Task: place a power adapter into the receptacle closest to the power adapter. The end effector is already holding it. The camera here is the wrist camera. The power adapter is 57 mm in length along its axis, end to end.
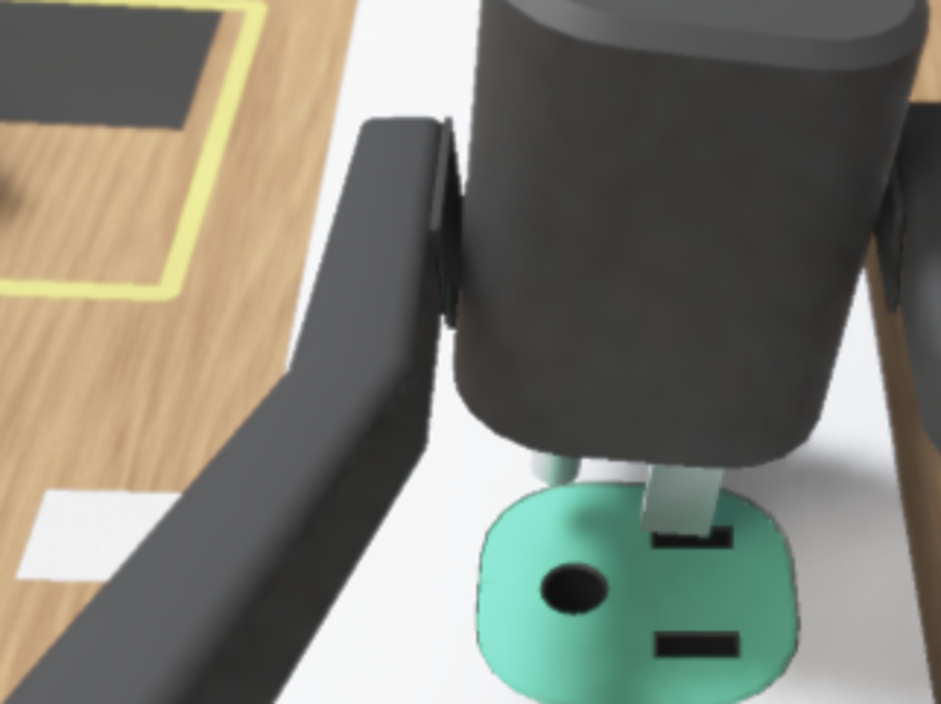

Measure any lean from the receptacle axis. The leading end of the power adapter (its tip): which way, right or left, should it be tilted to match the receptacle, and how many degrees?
Right, 5°

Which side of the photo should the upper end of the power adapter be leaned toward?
The left.

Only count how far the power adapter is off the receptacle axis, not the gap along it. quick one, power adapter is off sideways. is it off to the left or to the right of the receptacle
to the left

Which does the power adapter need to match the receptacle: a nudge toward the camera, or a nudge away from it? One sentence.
It needs a nudge toward the camera.
